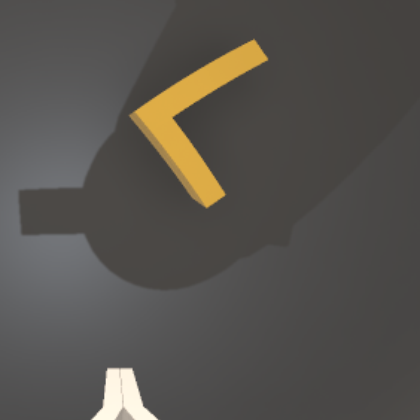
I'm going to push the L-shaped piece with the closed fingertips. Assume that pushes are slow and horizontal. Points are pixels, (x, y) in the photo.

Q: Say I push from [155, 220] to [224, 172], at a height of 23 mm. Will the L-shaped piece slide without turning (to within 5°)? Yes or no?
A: No
